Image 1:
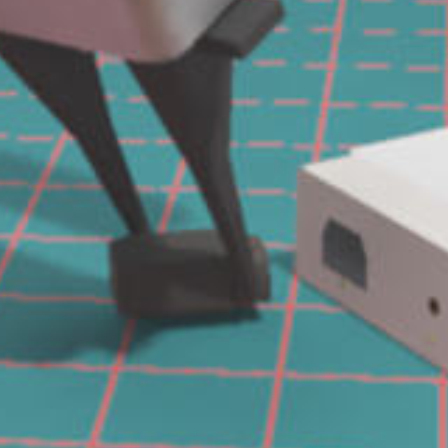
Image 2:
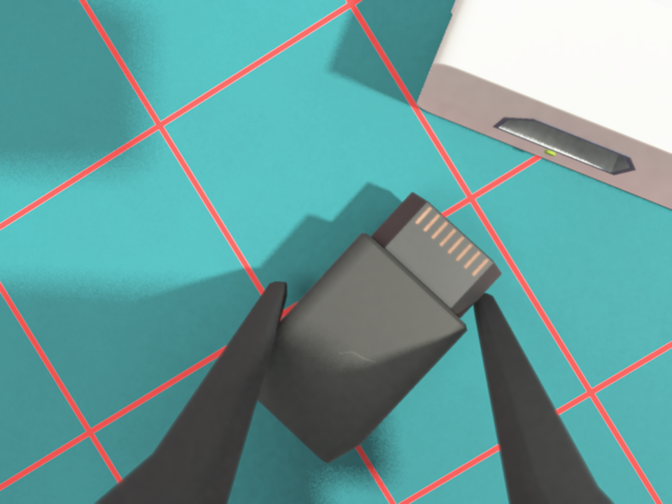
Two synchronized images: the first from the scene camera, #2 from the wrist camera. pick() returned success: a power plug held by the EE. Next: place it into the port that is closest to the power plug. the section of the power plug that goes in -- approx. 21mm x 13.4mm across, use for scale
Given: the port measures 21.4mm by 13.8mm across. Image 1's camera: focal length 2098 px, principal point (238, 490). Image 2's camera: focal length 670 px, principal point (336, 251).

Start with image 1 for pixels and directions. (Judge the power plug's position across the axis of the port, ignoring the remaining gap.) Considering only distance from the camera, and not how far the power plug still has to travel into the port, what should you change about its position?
Move it closer to the camera
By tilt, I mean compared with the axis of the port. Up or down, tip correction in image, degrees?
Up 9°
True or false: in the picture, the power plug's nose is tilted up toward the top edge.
False
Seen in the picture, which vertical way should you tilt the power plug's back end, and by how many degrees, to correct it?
Down, 9°
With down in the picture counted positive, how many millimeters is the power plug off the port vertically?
-1.6 mm
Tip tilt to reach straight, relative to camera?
18° away from the camera.
